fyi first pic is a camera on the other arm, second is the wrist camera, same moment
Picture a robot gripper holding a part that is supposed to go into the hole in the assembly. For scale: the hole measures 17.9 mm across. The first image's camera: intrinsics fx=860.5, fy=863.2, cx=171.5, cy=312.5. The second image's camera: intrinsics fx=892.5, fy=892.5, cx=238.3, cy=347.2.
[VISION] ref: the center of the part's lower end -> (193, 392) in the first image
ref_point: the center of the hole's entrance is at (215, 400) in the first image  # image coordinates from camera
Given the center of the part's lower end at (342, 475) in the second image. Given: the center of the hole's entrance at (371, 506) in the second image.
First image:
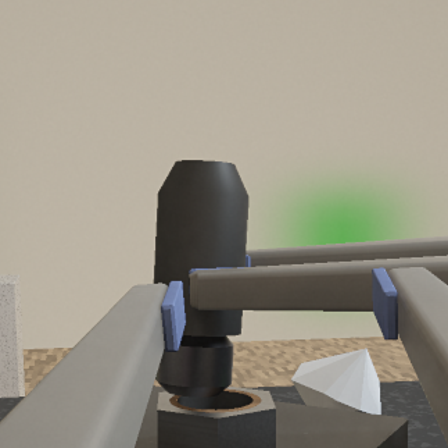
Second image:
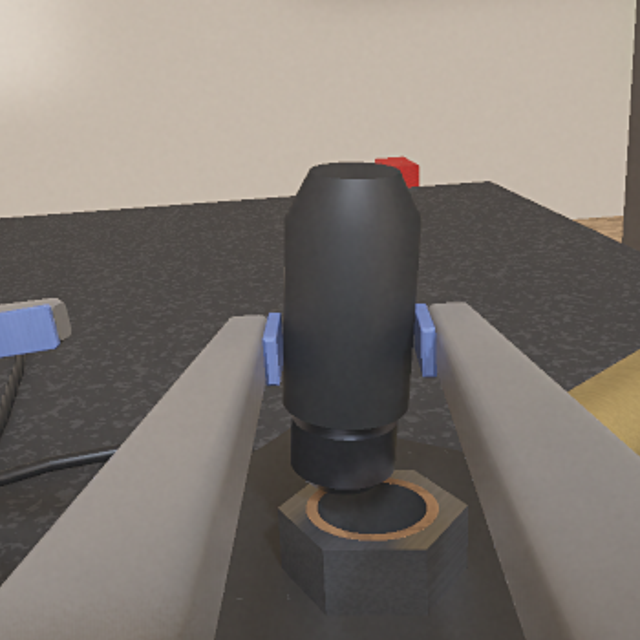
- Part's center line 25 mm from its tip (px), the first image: (198, 282)
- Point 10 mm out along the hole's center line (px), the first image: (214, 357)
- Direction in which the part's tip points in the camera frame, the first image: [-0.05, 1.00, 0.08]
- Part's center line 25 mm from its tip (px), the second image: (347, 337)
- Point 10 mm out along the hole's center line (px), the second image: (369, 450)
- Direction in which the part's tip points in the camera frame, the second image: [0.01, 0.93, 0.38]
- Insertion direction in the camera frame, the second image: [0.07, 0.95, 0.31]
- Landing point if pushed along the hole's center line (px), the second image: (342, 492)
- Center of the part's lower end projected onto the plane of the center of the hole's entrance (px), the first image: (193, 405)
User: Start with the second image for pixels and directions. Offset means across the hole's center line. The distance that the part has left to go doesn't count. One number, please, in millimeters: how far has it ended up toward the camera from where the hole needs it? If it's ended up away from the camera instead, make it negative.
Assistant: -5.2 mm
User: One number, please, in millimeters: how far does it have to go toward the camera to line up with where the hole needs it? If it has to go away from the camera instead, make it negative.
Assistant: +5.2 mm
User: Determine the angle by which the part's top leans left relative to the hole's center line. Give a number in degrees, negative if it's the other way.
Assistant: -4
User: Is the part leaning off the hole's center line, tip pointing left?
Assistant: Yes
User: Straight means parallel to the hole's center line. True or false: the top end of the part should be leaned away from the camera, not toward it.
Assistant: True
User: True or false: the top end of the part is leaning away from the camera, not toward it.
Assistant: False
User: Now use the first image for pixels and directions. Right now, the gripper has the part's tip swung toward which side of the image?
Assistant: Left
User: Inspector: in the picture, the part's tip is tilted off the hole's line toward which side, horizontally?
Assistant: Left
